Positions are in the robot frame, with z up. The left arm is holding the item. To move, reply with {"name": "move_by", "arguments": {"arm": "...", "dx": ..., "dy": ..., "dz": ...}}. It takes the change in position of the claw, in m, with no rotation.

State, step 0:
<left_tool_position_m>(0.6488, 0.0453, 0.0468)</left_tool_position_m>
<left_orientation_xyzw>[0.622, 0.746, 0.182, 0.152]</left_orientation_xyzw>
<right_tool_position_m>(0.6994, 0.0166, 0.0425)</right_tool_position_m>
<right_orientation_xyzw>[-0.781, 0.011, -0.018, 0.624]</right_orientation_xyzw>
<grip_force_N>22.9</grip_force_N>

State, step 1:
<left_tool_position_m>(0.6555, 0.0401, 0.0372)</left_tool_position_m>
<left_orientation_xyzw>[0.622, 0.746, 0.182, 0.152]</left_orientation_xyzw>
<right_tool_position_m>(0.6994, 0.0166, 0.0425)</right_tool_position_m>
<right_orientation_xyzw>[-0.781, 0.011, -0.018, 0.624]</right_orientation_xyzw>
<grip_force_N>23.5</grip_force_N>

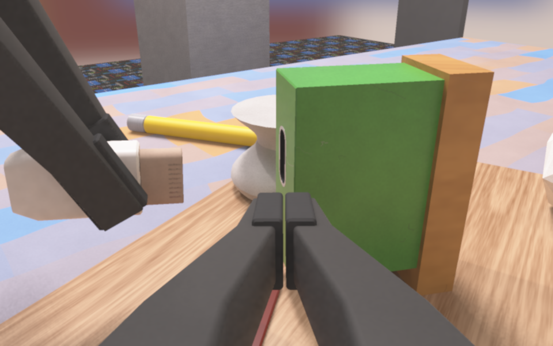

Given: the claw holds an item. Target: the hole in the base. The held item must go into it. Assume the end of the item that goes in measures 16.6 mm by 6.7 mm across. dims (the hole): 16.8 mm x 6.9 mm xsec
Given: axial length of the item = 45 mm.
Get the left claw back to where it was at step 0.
{"name": "move_by", "arguments": {"arm": "left", "dx": -0.0067, "dy": 0.0052, "dz": 0.0096}}
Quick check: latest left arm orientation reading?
[0.622, 0.746, 0.182, 0.152]
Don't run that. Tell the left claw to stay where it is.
{"name": "move_by", "arguments": {"arm": "left", "dx": 0.0000, "dy": 0.0000, "dz": 0.0000}}
